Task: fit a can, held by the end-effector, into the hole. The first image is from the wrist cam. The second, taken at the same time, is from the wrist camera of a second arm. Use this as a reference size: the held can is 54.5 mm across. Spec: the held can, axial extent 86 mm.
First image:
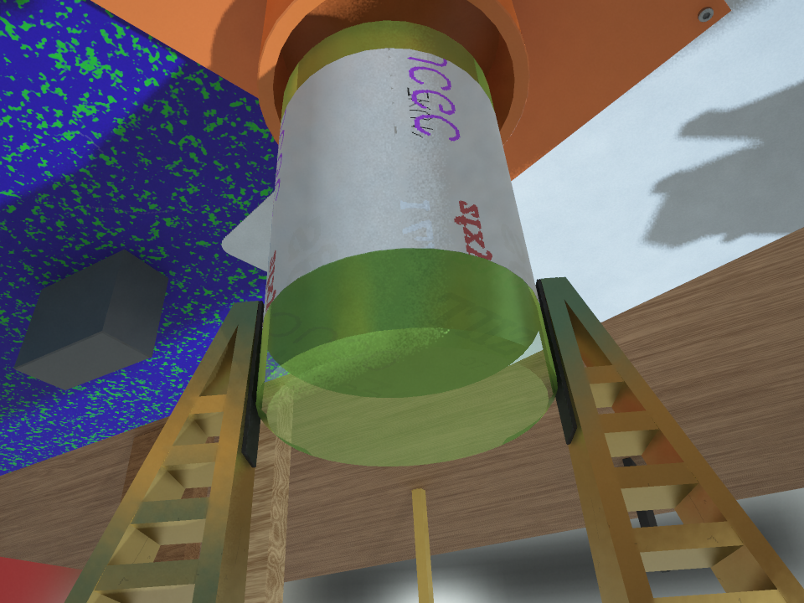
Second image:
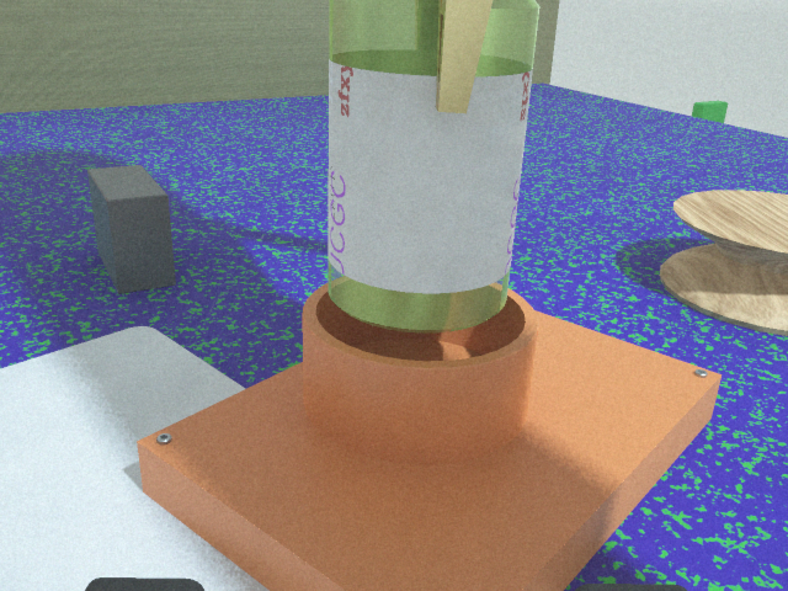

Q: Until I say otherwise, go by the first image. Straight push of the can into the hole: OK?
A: Yes. It's lined up and straight, so push it straight in.
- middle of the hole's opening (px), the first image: (394, 101)
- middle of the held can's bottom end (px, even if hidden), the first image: (387, 115)
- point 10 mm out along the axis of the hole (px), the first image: (396, 125)
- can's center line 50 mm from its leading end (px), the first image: (397, 262)
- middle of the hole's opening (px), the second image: (420, 310)
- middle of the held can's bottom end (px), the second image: (416, 295)
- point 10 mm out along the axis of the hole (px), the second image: (422, 280)
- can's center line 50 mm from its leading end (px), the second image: (426, 132)
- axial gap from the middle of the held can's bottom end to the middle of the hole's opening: 4 mm
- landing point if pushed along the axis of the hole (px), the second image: (416, 307)
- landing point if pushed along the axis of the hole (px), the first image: (386, 105)
